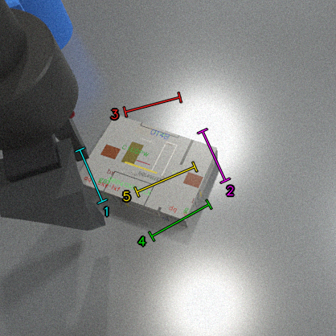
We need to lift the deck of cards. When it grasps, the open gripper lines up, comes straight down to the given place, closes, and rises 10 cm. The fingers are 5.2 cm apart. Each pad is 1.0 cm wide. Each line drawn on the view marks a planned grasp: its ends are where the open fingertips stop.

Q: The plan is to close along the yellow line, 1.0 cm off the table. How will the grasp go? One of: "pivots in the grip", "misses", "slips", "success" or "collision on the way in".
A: collision on the way in
